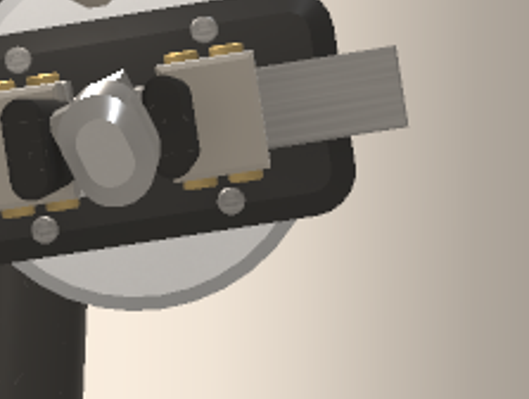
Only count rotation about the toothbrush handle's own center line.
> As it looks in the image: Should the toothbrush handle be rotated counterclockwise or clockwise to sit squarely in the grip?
Clockwise
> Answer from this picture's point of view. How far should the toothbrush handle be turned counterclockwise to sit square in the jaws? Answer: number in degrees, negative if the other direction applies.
-18
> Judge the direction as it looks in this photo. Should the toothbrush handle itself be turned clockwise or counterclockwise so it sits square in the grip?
Clockwise
